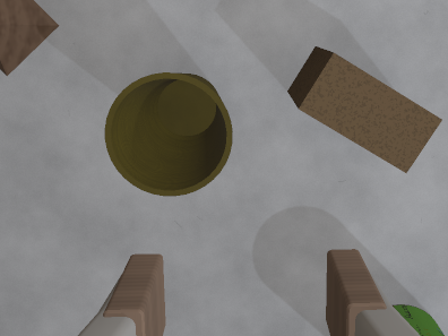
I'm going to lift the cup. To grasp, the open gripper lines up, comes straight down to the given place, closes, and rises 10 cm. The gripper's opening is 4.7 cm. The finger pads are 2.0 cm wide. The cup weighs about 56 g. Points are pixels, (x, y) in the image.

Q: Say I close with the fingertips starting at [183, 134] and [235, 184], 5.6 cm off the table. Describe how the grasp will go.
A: It's held firmly, and lifts cleanly.
